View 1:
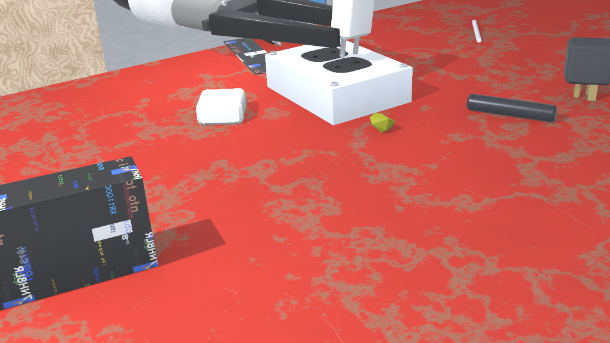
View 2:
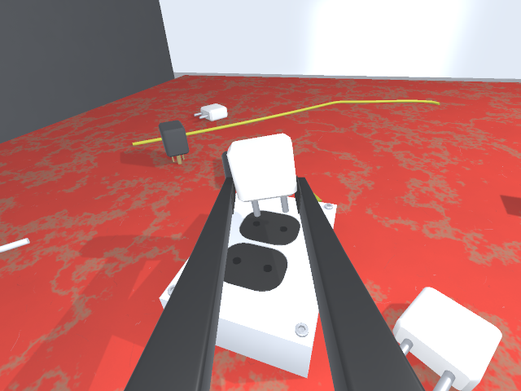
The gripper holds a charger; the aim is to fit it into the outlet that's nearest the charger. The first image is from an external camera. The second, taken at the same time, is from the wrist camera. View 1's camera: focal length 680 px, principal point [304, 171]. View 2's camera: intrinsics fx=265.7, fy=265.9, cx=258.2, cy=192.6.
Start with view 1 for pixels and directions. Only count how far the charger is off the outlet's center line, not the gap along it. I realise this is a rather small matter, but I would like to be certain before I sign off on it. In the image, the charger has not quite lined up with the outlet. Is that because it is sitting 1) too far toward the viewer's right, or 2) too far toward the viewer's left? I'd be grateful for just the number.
1

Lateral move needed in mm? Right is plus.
-1.3 mm

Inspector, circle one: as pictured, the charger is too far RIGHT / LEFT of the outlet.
Right

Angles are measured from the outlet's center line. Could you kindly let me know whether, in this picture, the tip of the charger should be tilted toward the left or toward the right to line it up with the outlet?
The tip should be tilted toward the right.

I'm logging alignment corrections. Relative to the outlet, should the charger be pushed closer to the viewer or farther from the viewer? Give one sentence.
It should be pushed farther from the viewer.

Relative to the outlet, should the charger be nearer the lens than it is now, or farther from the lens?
Farther

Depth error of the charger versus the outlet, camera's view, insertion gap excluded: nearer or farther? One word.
nearer

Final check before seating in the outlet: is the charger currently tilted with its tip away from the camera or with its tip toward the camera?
It is tilted with its tip 5° toward the camera.

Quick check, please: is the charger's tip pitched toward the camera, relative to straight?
Yes
